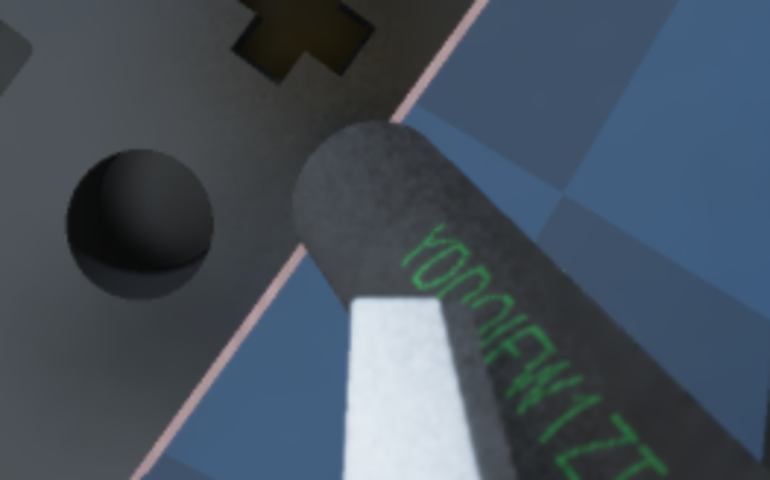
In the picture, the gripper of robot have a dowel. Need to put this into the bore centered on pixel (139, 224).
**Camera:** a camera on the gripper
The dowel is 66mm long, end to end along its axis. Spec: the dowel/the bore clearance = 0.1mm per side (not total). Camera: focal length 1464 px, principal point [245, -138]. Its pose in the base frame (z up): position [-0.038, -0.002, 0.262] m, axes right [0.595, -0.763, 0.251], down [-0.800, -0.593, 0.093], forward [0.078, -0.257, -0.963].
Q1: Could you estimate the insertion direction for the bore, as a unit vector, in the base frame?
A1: [0.00, -0.36, -0.93]
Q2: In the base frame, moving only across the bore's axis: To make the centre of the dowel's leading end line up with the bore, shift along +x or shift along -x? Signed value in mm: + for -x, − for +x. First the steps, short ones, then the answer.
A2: Move right ≈ -20.4 mm, along [0.60, -0.75, 0.29]
Move down in the image ≈ 4.5 mm, along [-0.80, -0.55, 0.22]
x: -20.4 × 0.6 + 4.5 × -0.8 = -15.8 mm
Answer: 15.8
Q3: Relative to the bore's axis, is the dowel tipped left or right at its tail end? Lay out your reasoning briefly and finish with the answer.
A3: Tip at [363, 189]
30 mm back along its center line: [515, 371]
If it were straight, that would be at [380, 233]
The difference has a component of 135.7 px right
At about 15.79 px/mm, that's 135.7 / 15.79 = 8.6 mm
Its tail end leans asin(8.6 / 30) = 17° that way, so its tip points left
Answer: right
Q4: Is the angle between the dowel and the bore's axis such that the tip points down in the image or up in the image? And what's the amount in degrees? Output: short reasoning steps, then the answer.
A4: Tip at [363, 189]
30 mm back along its center line: [515, 371]
If it were straight, that would be at [380, 233]
The difference has a component of 144.4 px down in the image
At about 16.18 px/mm, that's 144.4 / 16.18 = 8.9 mm
Its tail end leans asin(8.9 / 30) = 17° that way, so its tip points up in the image
Answer: up, 17°
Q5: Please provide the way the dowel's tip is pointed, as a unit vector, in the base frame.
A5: [0.07, 0.05, -1.00]
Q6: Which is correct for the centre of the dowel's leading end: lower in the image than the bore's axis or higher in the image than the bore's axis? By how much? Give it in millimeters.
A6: higher, 4.5 mm
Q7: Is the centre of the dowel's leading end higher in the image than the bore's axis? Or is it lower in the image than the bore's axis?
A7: higher
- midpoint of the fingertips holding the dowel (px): [613, 422]
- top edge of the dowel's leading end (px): [369, 135]
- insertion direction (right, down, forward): [0.04, 0.13, 0.99]
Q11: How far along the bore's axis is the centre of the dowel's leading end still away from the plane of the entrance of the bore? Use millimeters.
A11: Can't tell exactly when looking along the axis: about 6 to 22 mm. A side view would settle it.
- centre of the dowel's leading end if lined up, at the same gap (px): [120, 243]
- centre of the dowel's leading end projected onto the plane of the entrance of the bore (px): [358, 176]
